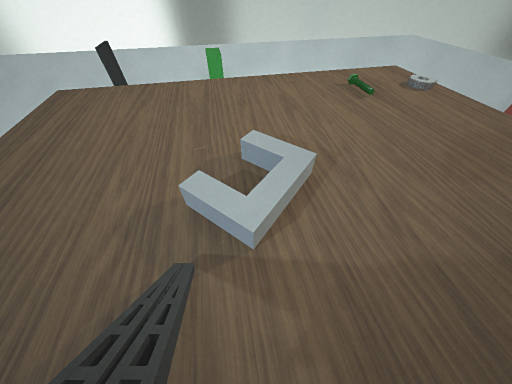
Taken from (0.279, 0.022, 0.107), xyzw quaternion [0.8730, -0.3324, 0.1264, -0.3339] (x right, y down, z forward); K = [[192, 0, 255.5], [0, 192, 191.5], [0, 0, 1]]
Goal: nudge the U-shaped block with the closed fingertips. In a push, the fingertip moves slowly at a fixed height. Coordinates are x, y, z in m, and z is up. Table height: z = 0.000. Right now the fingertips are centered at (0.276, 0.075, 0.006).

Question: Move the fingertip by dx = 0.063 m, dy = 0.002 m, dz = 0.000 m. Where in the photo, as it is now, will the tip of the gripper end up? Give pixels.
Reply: (268, 202)

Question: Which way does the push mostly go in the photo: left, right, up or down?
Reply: right

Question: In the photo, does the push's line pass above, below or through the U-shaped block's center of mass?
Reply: Below it

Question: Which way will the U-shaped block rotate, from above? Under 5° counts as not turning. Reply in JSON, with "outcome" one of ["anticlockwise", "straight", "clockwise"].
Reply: {"outcome": "anticlockwise"}
